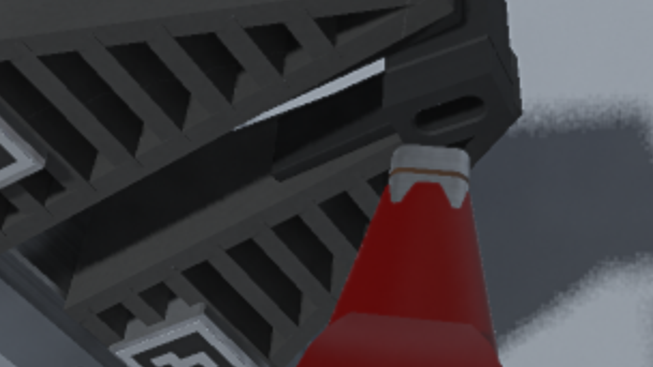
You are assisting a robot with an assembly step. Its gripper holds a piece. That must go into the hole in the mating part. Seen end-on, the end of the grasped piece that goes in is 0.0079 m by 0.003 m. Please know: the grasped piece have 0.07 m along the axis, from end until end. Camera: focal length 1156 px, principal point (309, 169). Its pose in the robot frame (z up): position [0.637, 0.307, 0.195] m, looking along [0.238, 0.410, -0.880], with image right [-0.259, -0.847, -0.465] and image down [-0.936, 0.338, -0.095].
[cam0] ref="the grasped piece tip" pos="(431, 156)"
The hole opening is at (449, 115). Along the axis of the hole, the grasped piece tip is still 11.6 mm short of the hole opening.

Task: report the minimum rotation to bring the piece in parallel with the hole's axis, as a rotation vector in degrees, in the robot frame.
[3, 0, 4]
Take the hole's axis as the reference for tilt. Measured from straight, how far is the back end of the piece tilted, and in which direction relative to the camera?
2°, away from the camera
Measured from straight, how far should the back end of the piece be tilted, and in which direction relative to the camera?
2°, toward the camera
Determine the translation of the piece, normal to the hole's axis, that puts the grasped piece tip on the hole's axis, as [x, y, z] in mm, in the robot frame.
[-3.0, 0.4, -3.8]
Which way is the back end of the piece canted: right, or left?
It's canted left.
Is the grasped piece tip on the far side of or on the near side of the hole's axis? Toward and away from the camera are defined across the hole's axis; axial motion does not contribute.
Near side
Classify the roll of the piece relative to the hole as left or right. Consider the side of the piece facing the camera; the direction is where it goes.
Right
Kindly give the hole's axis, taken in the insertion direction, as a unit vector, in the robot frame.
[0.79, 0.00, -0.61]
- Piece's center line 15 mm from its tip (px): (418, 268)
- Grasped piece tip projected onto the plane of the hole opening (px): (431, 84)
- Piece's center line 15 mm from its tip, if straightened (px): (431, 265)
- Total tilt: 5°
